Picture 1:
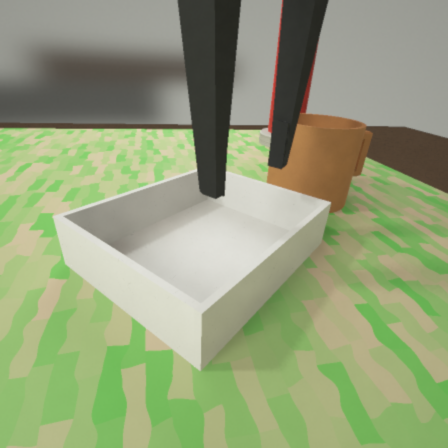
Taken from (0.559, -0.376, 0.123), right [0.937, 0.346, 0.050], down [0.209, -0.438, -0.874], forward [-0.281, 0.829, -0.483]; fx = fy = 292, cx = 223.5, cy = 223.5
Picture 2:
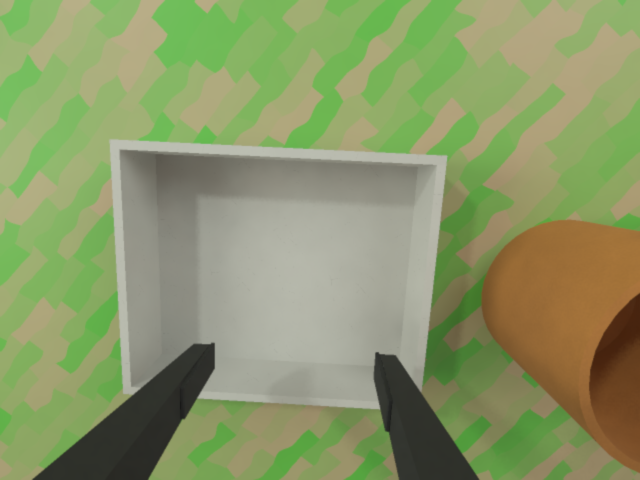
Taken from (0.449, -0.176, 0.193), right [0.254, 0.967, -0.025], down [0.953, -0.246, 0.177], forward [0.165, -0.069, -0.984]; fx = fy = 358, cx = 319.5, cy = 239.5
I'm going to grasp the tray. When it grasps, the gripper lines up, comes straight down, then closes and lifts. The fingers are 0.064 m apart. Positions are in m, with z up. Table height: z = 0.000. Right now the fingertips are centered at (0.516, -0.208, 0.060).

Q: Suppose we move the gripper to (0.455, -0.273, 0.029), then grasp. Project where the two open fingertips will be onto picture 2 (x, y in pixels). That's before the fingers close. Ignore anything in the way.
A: (65, 236) and (200, 243)

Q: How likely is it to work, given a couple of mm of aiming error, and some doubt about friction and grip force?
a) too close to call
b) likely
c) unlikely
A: b

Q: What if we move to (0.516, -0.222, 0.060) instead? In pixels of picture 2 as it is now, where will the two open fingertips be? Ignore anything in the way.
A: (180, 363) and (338, 372)

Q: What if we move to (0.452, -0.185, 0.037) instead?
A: (236, 183) and (384, 191)

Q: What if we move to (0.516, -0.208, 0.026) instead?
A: (236, 321) and (365, 328)

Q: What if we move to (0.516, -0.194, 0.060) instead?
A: (246, 347) and (406, 356)

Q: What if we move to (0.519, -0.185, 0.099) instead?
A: (248, 410) and (468, 423)
